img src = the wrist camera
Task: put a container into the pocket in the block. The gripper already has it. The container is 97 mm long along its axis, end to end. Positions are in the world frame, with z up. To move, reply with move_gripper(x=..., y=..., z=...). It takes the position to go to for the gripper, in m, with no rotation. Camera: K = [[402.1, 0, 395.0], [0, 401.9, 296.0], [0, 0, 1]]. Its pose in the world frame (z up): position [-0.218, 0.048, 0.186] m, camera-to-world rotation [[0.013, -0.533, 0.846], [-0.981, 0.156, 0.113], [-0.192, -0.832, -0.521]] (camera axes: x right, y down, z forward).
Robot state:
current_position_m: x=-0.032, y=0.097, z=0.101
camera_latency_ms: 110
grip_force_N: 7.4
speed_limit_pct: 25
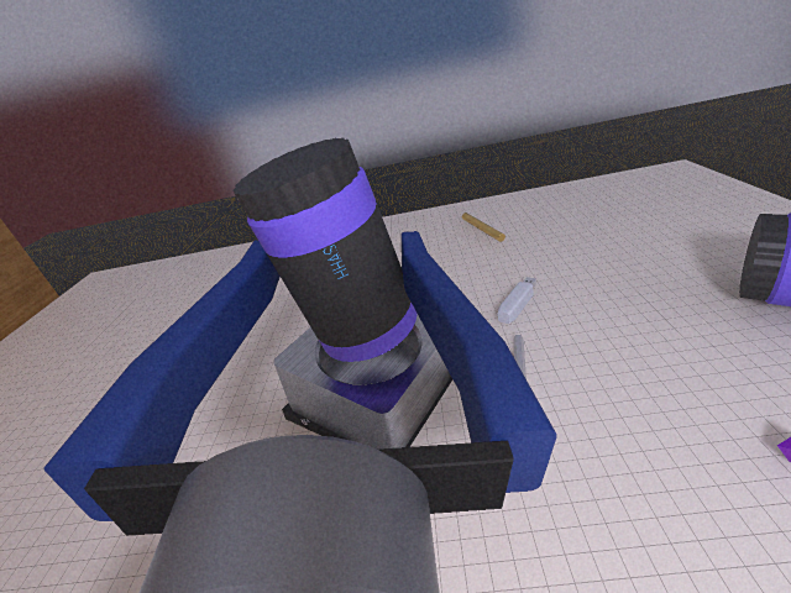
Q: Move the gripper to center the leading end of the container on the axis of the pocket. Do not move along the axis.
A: move_gripper(x=-0.033, y=0.100, z=0.101)
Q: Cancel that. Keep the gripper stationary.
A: move_gripper(x=-0.032, y=0.097, z=0.101)
